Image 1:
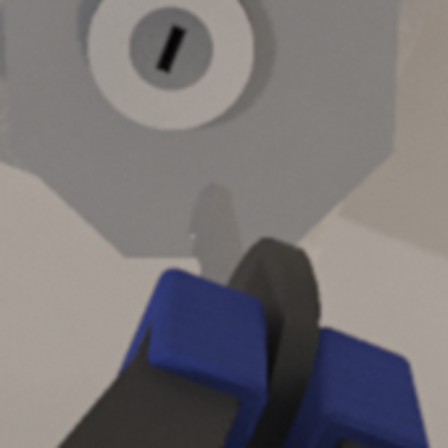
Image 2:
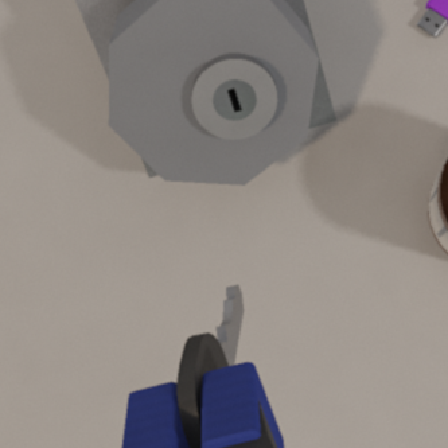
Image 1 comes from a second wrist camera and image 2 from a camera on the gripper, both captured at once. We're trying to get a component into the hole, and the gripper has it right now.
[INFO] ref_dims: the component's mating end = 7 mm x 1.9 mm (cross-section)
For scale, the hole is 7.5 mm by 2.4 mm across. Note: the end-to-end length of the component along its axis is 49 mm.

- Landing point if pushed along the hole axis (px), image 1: (207, 37)

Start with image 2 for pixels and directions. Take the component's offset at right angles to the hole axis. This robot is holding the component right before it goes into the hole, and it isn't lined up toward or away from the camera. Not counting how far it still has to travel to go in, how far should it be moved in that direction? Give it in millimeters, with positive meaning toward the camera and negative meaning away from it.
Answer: +4.8 mm

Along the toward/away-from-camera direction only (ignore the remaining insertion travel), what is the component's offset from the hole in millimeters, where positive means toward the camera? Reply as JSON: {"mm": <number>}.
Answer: {"mm": -4.8}
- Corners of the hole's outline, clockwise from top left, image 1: (172, 23), (187, 29), (169, 74), (154, 68)

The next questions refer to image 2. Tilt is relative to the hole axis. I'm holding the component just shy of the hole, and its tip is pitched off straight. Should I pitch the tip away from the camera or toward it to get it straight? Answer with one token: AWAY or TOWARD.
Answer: TOWARD
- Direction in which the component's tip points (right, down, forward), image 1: [-0.12, -0.46, 0.88]
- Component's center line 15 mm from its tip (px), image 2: (227, 331)
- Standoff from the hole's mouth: 90.1 mm
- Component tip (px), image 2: (235, 289)
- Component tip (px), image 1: (204, 203)
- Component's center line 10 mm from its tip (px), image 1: (212, 245)
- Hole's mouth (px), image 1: (171, 49)
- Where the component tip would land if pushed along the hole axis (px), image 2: (224, 116)
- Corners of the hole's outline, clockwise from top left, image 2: (227, 90), (234, 87), (242, 110), (234, 112)
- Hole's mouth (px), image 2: (234, 100)
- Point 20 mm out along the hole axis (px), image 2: (237, 128)

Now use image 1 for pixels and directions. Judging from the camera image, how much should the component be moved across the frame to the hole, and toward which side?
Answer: 5.7 mm toward the left

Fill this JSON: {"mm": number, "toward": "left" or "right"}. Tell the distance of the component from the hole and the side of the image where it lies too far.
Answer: {"mm": 5.7, "toward": "right"}

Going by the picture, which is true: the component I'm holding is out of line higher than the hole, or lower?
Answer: higher
